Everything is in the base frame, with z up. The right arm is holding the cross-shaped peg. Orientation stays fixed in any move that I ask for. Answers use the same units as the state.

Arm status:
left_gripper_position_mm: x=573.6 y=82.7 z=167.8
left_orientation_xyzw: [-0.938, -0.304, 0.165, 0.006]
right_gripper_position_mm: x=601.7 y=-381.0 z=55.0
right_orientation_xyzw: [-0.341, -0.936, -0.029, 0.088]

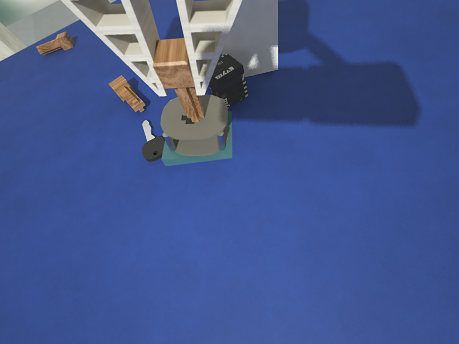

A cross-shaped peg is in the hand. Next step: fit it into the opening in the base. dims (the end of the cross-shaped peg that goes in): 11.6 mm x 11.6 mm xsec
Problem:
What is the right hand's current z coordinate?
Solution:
55.0

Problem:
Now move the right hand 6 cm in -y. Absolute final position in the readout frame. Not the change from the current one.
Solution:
x=601.7 y=-441.0 z=55.0
